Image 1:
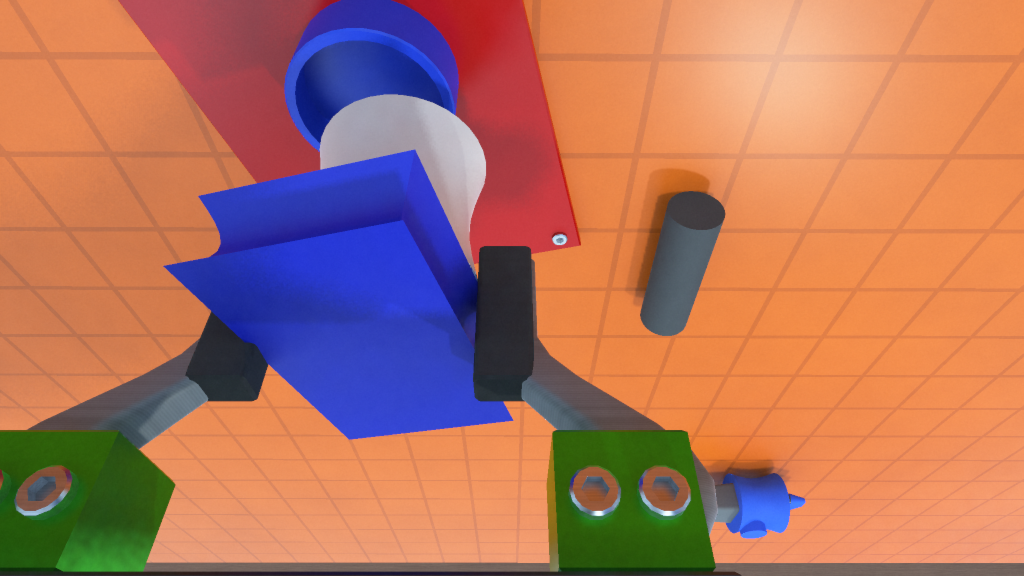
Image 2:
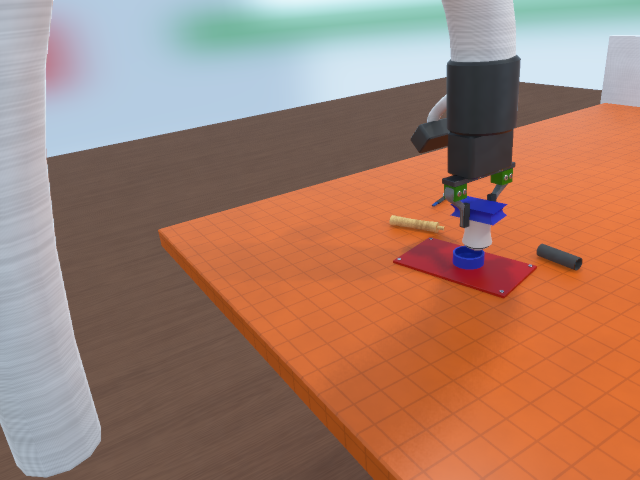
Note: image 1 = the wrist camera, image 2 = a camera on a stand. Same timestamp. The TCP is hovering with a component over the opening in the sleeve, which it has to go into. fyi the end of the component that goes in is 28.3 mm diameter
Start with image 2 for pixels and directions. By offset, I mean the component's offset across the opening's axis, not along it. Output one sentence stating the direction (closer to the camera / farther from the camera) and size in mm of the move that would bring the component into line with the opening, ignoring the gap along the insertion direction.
Move it 3 mm closer to the camera.
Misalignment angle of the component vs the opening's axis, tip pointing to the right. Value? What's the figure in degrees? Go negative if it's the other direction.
-0.1
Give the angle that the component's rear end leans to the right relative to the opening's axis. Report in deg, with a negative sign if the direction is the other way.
0.1
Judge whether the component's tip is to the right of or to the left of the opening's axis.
Right
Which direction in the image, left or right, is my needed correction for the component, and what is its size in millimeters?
Left, 9 mm
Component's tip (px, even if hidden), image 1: (408, 141)
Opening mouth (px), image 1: (371, 110)
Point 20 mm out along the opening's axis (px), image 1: (355, 171)
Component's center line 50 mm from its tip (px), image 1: (373, 334)
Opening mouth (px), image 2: (468, 252)
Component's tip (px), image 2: (476, 247)
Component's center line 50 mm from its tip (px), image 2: (478, 207)
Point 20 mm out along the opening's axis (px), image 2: (469, 236)
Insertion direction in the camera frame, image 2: [0.08, 0.90, 0.42]
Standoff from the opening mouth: 5 mm
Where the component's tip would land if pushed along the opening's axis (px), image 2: (476, 251)
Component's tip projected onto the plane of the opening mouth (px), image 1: (411, 129)
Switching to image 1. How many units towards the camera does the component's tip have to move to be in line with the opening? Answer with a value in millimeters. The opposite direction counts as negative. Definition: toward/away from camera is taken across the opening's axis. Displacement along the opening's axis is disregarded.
2
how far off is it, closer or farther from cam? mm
farther, 2 mm
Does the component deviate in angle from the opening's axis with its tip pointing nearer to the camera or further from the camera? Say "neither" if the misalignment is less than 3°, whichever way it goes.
neither
